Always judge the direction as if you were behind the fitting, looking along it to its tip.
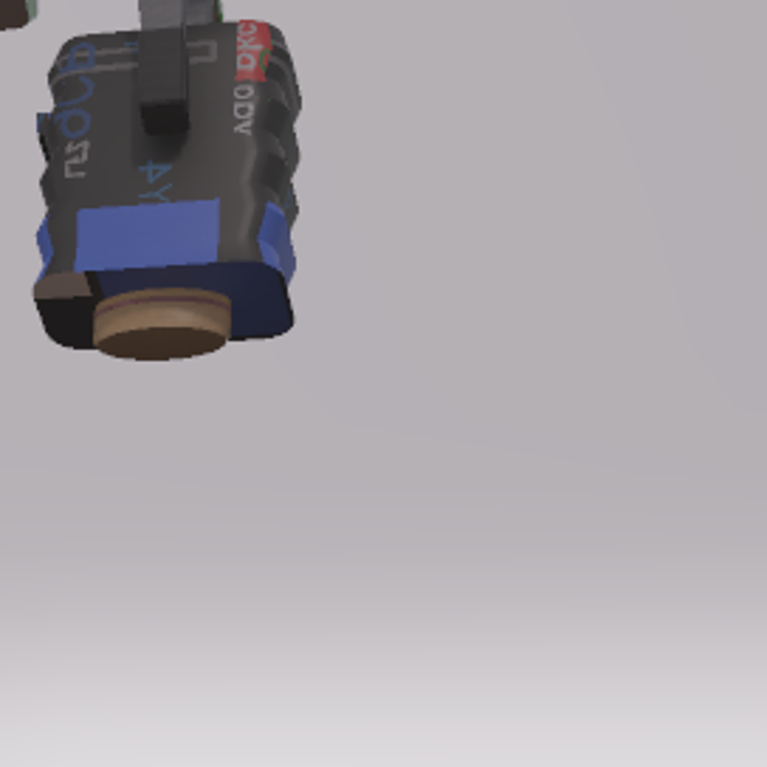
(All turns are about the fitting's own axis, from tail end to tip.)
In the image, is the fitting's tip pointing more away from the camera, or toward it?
toward
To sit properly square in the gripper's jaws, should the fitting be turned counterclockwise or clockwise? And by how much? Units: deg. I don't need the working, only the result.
counterclockwise, 4°
